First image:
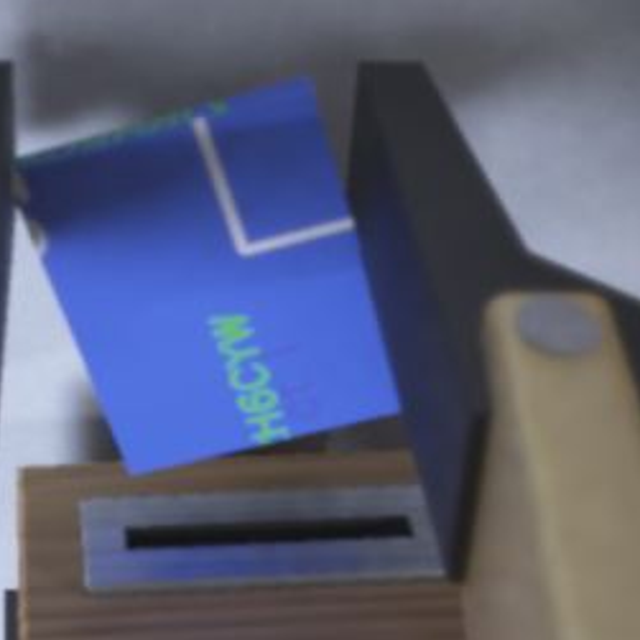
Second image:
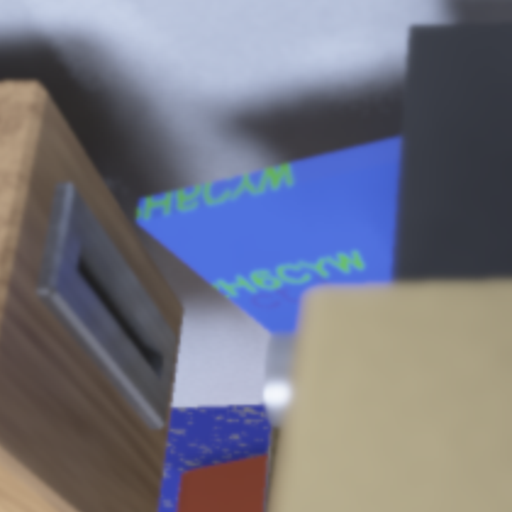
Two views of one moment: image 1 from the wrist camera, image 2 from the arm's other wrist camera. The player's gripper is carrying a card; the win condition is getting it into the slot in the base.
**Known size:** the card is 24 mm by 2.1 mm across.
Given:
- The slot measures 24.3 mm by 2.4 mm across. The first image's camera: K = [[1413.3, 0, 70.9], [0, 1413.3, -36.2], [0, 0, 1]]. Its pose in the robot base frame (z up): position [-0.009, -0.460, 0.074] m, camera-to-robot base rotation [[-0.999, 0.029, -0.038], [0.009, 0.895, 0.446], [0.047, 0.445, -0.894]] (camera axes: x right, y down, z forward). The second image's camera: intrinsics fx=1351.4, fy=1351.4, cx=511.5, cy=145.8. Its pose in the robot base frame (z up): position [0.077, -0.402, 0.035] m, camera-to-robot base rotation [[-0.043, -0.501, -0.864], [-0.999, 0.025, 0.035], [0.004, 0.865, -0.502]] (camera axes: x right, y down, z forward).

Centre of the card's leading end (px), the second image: (215, 277)
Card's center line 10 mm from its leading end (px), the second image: (319, 255)
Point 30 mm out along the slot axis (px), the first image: (290, 244)
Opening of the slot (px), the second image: (124, 317)

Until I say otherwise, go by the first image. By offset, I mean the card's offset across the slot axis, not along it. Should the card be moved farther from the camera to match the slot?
No

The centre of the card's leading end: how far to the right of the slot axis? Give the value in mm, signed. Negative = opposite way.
-0.7

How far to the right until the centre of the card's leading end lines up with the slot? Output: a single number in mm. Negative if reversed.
0.7
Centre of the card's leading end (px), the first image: (267, 434)

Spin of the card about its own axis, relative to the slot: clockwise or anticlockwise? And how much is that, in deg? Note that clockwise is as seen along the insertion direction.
4° clockwise

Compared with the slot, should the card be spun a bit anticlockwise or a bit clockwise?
anticlockwise
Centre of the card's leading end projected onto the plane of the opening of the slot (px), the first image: (263, 499)
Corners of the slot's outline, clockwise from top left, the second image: (81, 241), (164, 356), (160, 380), (76, 269)
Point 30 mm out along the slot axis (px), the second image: (476, 309)
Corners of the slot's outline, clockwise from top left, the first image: (123, 527), (407, 514), (415, 537), (125, 550)
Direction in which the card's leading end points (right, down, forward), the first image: [0.32, 0.86, 0.40]
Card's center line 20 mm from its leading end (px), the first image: (199, 249)

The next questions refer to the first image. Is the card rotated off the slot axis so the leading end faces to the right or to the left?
Right
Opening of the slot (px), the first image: (268, 532)
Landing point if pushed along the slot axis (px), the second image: (130, 279)
